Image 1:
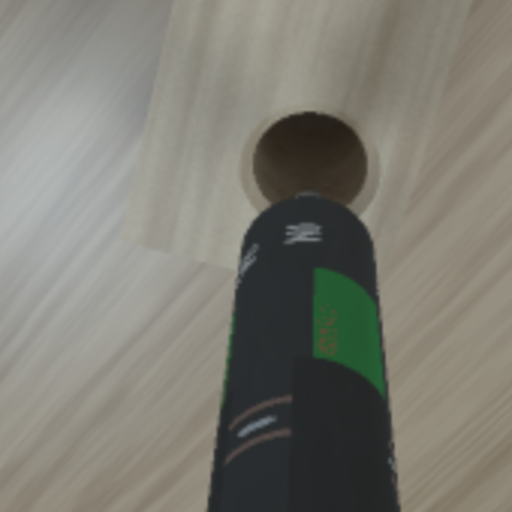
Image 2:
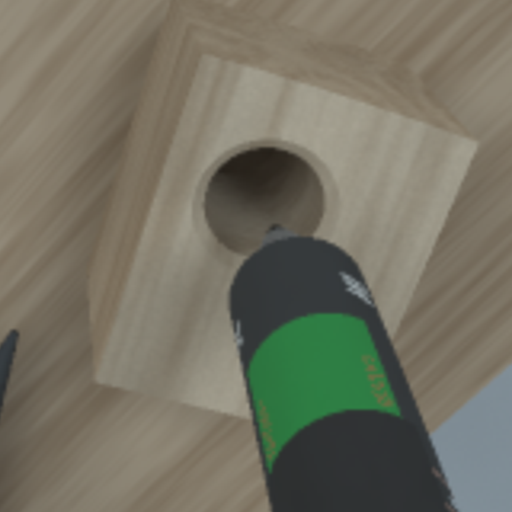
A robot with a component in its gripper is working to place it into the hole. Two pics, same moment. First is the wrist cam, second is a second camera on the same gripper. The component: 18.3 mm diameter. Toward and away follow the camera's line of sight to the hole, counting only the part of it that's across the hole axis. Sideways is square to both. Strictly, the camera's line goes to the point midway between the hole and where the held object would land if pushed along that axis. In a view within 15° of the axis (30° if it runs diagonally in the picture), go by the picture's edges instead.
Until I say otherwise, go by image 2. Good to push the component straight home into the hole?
Yes. It's lined up and straight, so guide it straight in.

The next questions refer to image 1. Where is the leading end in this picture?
[308, 193]

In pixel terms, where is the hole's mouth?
[309, 170]

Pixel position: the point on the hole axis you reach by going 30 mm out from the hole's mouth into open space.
[304, 255]

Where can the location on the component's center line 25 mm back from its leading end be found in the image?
[307, 264]

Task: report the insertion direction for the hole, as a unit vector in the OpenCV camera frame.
[0.03, -0.35, 0.94]

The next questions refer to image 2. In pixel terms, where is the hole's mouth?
[266, 208]

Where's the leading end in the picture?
[275, 230]

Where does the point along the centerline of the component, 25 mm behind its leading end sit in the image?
[300, 306]

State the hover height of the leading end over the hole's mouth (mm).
8.8

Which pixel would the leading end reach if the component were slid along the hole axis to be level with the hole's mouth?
[266, 208]

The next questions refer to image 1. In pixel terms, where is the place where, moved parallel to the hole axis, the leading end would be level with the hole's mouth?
[310, 171]
